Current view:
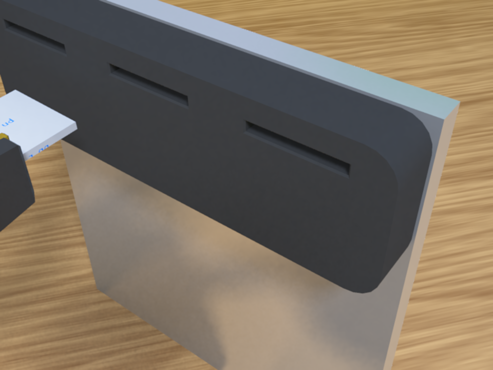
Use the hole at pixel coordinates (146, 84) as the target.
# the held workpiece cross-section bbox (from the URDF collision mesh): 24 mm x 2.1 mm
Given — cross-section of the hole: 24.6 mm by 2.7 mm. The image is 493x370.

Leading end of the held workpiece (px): (45, 108)
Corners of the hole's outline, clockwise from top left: (107, 64), (186, 96), (187, 107), (109, 73)
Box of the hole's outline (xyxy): [107, 64, 187, 107]
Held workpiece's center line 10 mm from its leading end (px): (12, 127)
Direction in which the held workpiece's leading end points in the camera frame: [0.62, -0.54, 0.57]
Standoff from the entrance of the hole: 9.6 mm
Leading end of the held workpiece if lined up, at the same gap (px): (115, 103)
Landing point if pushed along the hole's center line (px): (75, 92)
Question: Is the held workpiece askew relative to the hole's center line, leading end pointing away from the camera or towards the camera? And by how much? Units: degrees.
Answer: Towards, 2°
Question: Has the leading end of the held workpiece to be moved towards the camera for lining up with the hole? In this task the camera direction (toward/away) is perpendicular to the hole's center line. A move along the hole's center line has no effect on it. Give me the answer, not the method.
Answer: Yes
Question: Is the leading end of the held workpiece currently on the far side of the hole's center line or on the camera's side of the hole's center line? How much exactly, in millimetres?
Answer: Far side, 29.1 mm
